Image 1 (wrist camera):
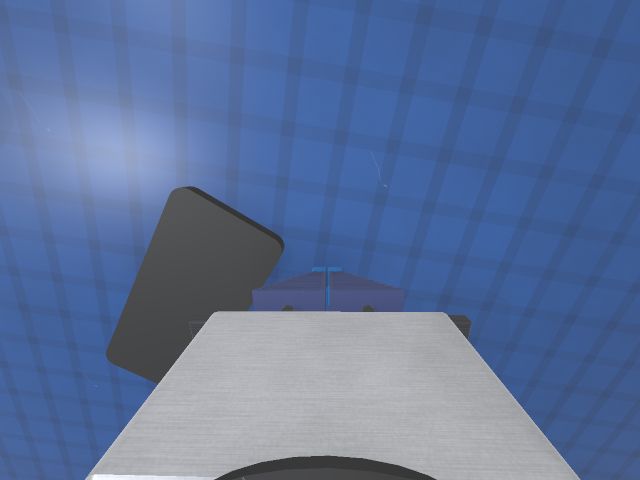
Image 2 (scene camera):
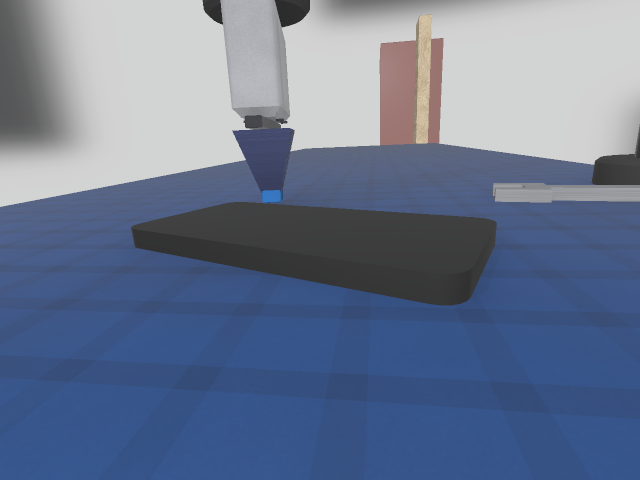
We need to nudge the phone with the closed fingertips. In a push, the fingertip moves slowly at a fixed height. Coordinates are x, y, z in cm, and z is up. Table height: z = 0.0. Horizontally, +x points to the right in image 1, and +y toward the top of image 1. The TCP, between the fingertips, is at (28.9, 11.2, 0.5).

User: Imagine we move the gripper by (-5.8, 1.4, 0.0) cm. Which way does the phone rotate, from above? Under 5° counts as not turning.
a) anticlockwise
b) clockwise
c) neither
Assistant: a
